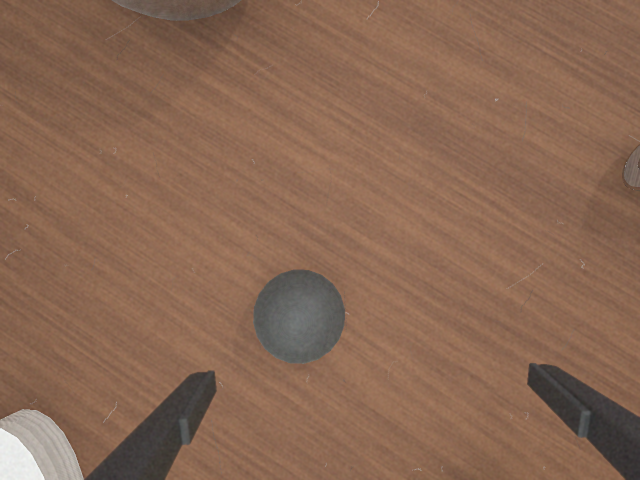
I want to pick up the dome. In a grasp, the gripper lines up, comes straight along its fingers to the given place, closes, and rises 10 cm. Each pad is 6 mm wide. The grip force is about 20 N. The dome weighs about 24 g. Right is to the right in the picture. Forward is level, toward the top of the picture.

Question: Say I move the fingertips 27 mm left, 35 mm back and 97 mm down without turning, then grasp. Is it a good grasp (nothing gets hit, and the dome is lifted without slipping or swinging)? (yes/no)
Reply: no

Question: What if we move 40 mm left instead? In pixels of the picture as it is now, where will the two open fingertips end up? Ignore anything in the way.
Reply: (62, 379) and (367, 372)

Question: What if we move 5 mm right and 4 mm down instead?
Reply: (241, 374) and (537, 367)

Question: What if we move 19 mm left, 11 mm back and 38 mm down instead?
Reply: (198, 372) and (411, 367)

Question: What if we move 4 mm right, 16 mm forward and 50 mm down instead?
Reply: (267, 296) and (459, 291)

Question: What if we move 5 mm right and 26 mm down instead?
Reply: (256, 351) and (493, 346)

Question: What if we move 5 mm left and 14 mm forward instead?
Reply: (199, 323) and (505, 315)

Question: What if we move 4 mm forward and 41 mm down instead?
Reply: (252, 330) and (458, 325)

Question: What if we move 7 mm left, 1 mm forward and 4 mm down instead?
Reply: (195, 371) and (491, 364)
